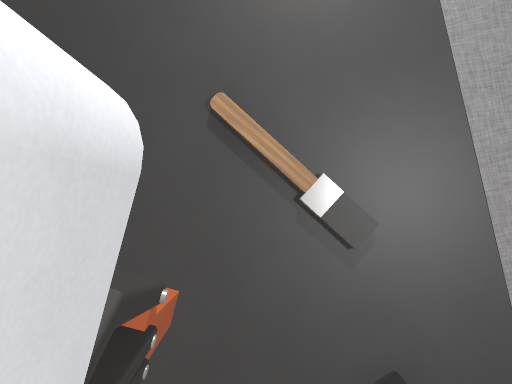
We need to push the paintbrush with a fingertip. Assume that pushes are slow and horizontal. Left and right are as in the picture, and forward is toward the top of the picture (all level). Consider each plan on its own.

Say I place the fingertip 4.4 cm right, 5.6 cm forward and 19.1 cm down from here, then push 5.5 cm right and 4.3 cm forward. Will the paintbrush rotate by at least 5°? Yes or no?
Yes

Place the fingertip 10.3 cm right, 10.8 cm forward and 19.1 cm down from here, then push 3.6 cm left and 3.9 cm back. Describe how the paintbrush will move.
It slides, and turns counterclockwise by about 25° (seen from above).
